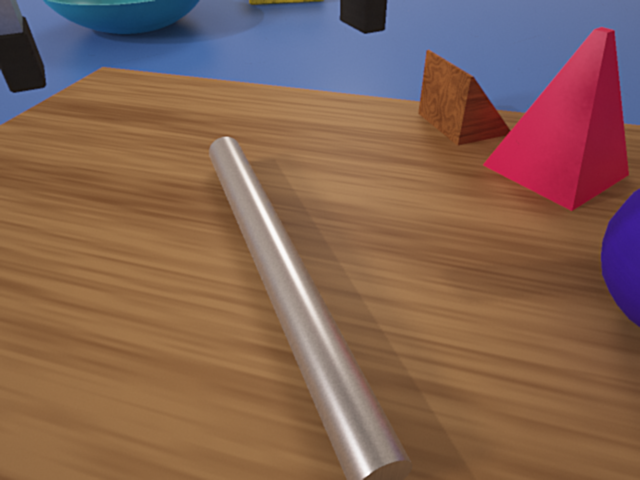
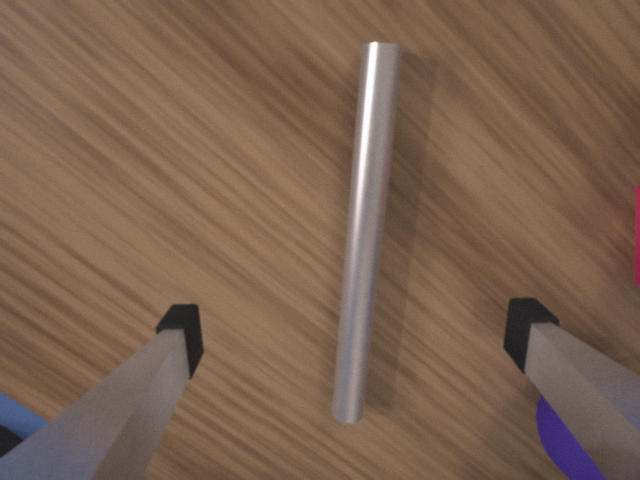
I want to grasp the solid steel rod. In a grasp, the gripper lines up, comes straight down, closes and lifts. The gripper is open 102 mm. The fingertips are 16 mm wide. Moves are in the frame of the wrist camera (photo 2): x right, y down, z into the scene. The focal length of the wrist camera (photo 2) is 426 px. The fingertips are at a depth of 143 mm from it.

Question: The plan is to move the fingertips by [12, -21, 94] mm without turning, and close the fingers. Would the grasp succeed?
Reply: Yes.
